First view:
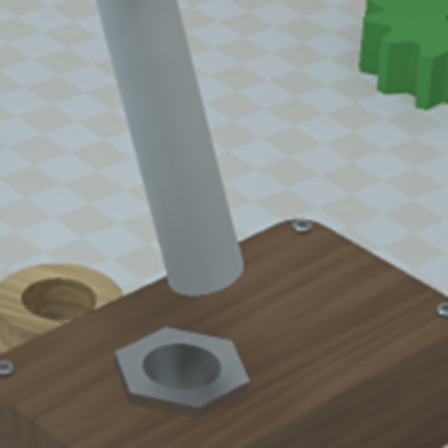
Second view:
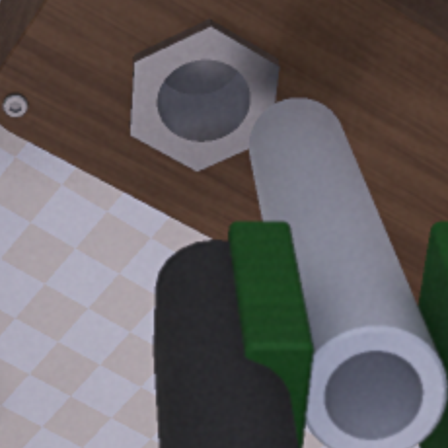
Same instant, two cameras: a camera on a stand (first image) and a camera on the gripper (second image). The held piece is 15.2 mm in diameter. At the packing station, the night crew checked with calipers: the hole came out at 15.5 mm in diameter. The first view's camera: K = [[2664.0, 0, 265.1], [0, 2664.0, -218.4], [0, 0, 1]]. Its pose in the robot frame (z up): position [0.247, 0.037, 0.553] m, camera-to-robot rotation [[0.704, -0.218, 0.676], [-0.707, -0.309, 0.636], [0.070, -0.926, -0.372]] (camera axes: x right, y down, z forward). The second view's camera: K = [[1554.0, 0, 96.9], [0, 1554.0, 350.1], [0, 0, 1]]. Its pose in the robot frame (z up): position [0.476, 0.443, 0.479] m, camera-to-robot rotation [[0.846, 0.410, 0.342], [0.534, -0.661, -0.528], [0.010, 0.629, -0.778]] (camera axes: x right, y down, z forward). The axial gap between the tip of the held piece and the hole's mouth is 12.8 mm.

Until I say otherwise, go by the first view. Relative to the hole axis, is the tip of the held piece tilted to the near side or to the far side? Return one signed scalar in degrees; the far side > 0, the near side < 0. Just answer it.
-1
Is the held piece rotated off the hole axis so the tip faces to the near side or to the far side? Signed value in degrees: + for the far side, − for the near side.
-1
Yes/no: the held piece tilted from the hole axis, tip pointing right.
yes
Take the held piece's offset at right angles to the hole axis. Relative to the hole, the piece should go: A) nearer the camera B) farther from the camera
A
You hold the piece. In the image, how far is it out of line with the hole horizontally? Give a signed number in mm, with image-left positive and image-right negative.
-3.4 mm
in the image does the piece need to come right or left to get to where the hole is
left
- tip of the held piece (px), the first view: (206, 273)
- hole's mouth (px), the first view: (182, 366)
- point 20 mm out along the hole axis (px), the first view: (188, 278)
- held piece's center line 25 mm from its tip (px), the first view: (178, 164)
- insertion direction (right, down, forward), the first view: [-0.07, 0.93, 0.37]
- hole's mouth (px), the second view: (203, 101)
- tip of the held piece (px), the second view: (296, 144)
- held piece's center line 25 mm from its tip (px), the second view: (310, 191)
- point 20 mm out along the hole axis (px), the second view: (211, 166)
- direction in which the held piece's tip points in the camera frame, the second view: [0.04, -0.39, 0.92]
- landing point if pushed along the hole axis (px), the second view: (288, 104)
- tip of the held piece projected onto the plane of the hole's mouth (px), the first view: (202, 328)
